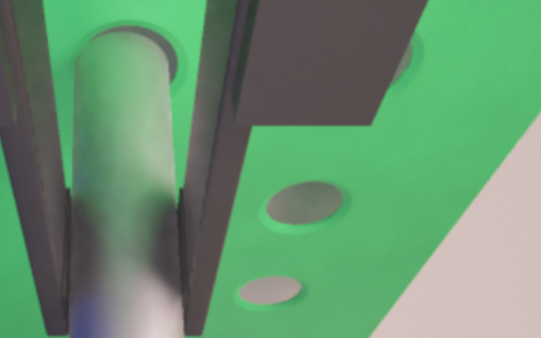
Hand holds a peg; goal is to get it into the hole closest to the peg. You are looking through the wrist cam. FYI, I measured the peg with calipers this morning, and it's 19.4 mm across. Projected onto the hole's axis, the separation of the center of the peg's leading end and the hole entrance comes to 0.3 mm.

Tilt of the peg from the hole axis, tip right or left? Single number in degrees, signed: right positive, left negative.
-1
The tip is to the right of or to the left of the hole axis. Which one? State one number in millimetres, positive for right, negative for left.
-1.5
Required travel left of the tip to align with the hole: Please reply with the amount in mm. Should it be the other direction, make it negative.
-1.5
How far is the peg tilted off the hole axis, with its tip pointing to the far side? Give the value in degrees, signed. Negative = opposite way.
0
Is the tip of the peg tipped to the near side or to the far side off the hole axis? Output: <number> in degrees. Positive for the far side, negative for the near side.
0
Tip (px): (121, 71)
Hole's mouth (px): (128, 70)
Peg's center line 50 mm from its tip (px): (125, 283)
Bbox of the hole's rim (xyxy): [78, 28, 178, 106]
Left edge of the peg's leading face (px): (74, 71)
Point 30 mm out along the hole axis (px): (129, 188)
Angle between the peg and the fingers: 91°
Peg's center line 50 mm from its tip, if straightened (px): (122, 282)
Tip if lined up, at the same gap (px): (128, 71)
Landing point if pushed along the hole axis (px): (121, 70)
